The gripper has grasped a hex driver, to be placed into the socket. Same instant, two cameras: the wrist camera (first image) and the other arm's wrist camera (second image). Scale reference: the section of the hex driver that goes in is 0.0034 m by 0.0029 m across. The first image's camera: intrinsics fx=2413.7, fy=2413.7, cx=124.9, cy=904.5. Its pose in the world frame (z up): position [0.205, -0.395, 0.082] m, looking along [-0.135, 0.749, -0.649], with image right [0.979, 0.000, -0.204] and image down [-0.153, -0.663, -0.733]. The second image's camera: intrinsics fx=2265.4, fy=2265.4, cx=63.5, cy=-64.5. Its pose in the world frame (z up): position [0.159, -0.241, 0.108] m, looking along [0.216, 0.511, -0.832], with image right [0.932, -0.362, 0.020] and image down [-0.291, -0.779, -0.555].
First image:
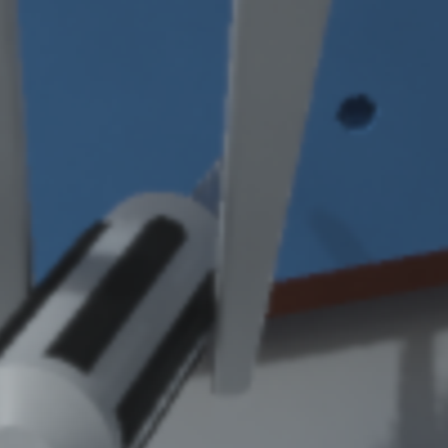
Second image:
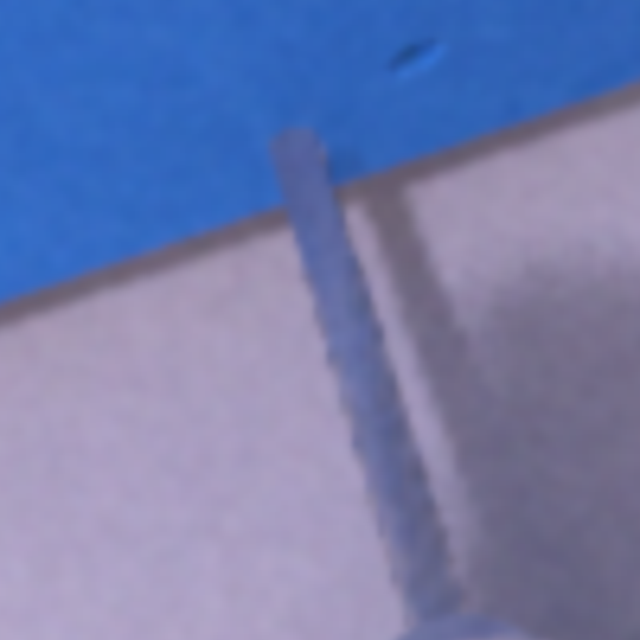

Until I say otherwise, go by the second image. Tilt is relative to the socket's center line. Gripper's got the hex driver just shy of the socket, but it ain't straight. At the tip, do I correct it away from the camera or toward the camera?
Toward

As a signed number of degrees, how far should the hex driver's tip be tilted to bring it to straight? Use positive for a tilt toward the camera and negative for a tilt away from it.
+15°

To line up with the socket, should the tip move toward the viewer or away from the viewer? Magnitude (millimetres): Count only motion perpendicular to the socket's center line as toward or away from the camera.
3.7 mm away

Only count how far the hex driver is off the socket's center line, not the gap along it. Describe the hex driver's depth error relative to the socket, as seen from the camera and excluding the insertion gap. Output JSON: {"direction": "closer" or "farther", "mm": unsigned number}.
{"direction": "closer", "mm": 3.7}

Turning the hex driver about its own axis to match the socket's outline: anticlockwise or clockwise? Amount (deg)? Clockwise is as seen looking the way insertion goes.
Can't tell exactly from this view: probably between 4° clockwise and 26° anticlockwise. I'd look again from closer, or from another side.

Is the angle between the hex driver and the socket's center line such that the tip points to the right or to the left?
Right

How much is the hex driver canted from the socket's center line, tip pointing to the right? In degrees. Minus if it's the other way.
7

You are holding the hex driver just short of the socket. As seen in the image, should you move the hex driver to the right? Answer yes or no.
Yes

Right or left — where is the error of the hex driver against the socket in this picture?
Left
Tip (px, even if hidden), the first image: (254, 143)
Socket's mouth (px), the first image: (357, 113)
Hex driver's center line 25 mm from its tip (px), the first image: (193, 225)
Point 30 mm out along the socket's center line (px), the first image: (383, 267)
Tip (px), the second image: (293, 140)
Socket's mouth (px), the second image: (414, 58)
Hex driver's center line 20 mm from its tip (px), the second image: (378, 422)
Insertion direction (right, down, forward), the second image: [-0.36, -0.78, 0.51]
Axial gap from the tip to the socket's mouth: 2.8 mm
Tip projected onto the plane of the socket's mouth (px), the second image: (274, 102)
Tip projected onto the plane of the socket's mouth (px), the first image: (252, 130)

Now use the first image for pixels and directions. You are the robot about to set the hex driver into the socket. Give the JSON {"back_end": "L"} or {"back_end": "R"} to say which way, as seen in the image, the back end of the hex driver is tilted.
{"back_end": "L"}

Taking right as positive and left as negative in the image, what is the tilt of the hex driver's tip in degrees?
12°
